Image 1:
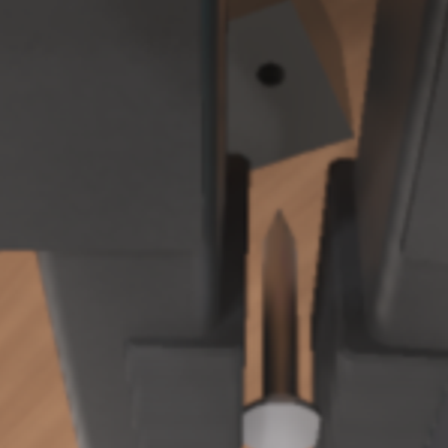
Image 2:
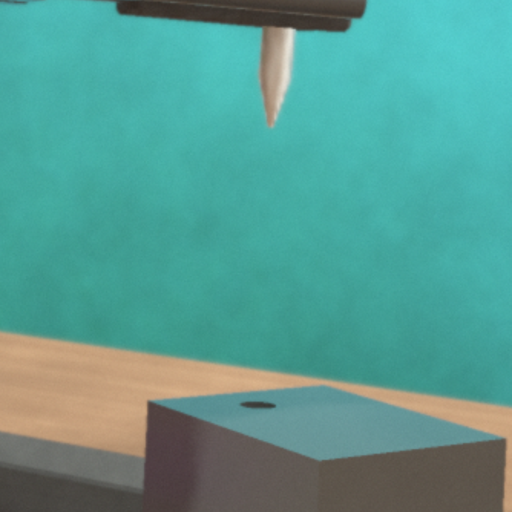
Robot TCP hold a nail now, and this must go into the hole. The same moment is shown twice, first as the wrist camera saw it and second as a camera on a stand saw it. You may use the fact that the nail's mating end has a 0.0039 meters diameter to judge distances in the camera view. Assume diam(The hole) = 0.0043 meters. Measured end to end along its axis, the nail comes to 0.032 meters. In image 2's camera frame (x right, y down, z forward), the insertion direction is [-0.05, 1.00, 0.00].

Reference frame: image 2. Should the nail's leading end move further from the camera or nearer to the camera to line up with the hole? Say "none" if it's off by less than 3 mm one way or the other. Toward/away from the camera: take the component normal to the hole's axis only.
none

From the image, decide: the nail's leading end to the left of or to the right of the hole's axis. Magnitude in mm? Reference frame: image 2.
0 mm

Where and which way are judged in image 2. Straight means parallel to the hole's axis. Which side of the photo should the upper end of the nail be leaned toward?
The left.

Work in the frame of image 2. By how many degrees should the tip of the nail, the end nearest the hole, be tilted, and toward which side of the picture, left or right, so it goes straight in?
2° to the right
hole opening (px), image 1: (271, 74)
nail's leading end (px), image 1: (279, 211)
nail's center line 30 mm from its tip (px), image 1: (280, 411)
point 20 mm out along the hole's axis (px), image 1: (272, 152)
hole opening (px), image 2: (257, 405)
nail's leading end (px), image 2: (270, 127)
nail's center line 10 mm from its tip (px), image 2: (277, 41)
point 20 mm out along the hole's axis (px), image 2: (266, 233)
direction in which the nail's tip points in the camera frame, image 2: [-0.09, 1.00, 0.00]
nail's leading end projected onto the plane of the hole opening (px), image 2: (257, 404)
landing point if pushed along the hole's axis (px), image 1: (275, 75)
